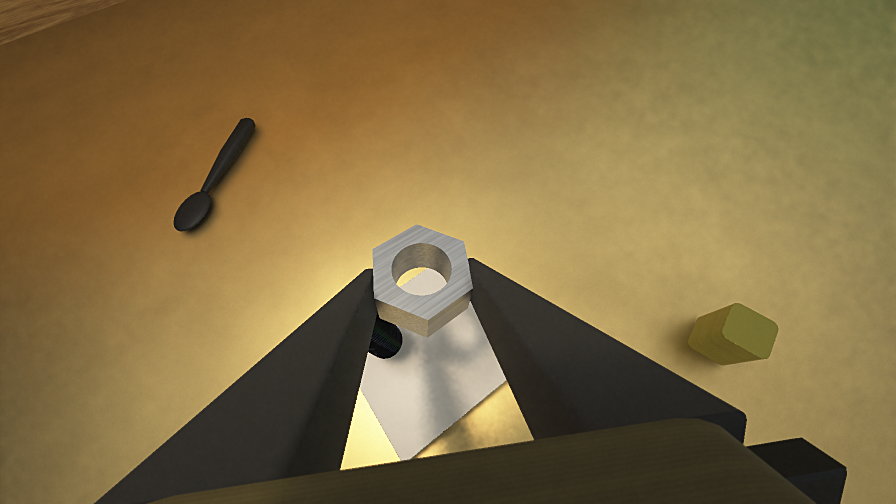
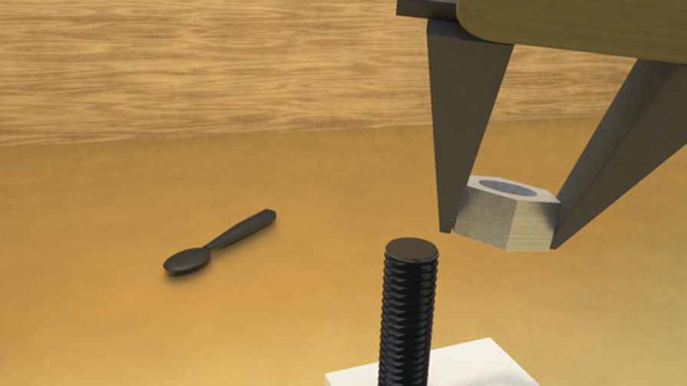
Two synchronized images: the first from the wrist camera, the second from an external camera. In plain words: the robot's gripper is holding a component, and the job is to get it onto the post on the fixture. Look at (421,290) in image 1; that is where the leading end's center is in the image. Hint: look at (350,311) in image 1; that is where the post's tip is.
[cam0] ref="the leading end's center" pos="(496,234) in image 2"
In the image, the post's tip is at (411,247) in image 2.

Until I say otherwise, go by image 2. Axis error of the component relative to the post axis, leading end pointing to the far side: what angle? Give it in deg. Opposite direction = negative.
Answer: -7.7
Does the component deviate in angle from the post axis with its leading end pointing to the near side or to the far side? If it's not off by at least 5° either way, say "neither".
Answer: near side
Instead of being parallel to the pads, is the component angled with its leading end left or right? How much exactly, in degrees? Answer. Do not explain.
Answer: 2.7° left
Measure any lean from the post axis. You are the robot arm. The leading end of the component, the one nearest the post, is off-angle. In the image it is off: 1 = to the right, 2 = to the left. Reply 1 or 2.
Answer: 2
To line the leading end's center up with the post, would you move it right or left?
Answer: left
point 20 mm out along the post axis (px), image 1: (335,299)
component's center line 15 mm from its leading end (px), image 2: (504,200)
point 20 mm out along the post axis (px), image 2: (414,204)
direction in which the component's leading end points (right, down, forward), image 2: [-0.16, 0.96, 0.24]
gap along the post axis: 8.2 mm
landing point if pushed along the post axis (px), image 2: (494,251)
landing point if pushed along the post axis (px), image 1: (423,295)
